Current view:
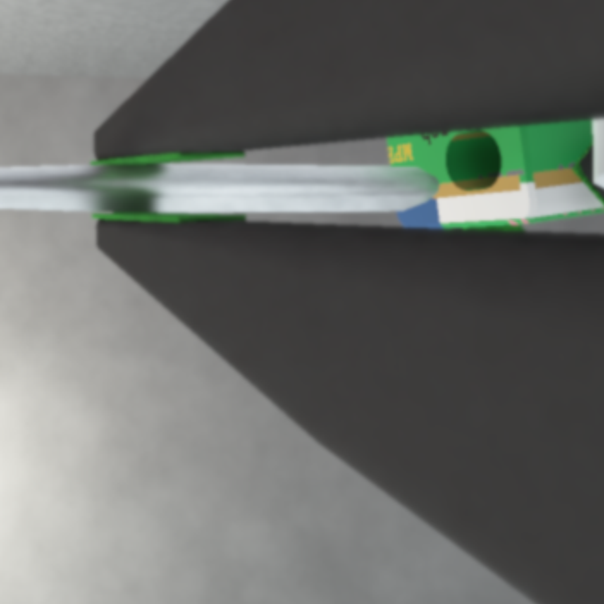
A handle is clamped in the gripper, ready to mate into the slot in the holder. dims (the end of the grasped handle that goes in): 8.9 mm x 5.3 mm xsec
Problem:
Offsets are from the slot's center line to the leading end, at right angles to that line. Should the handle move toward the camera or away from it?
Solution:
away

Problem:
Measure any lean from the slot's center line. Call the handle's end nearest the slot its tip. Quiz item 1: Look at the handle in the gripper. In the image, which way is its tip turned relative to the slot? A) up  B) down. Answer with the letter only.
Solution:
B

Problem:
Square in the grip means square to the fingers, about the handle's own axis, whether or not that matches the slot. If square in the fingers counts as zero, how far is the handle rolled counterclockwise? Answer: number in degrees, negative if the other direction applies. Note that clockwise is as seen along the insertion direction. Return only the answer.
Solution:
+28

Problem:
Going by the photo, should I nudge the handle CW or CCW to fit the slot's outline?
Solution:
Nudge it 24° CW.

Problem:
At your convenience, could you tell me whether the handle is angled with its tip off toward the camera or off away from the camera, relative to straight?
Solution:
Away

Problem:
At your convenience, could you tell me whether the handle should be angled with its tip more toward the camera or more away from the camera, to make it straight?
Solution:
Toward
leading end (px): (427, 189)
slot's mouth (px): (472, 160)
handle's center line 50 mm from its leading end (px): (144, 188)
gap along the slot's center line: 9.6 mm
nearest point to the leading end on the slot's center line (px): (421, 167)
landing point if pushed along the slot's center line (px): (479, 182)
